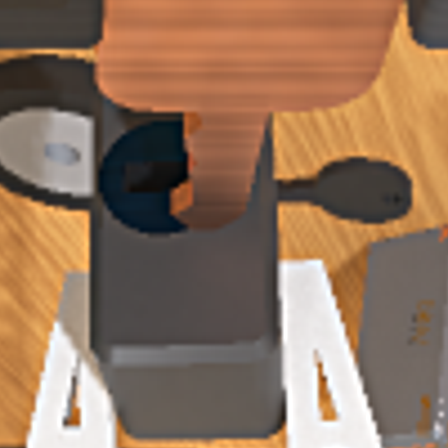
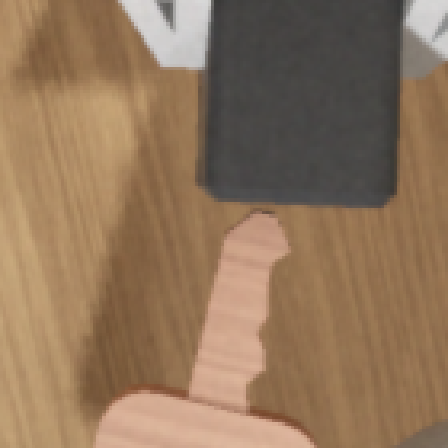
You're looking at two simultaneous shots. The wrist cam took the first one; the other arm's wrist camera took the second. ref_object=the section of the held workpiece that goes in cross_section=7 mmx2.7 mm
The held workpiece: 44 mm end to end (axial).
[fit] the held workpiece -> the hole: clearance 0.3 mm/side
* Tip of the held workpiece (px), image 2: (265, 212)
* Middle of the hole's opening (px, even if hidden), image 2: (300, 201)
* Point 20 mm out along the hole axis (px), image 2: (292, 391)
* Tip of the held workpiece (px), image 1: (203, 219)
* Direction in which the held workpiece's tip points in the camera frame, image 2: [0.22, -0.97, -0.06]

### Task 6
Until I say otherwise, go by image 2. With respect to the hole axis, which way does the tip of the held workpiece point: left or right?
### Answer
Right

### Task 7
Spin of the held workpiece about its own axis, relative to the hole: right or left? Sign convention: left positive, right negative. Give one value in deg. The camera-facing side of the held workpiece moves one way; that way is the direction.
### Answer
2

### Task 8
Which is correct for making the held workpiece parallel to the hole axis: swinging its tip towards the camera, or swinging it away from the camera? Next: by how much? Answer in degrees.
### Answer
Away, 5 degrees
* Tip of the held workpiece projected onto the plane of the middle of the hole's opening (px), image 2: (266, 201)
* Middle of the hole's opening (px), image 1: (162, 176)
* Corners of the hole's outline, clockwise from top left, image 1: (124, 163), (200, 159), (201, 189), (124, 193)
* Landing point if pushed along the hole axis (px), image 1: (204, 224)
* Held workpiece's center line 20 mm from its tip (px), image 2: (221, 400)
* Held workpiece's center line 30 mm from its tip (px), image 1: (242, 21)
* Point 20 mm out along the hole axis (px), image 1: (140, 72)

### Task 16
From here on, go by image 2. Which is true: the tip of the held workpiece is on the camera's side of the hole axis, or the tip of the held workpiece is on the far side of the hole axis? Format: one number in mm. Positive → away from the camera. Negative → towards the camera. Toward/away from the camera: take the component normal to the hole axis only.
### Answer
-5.9
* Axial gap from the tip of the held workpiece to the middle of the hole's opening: 1.2 mm
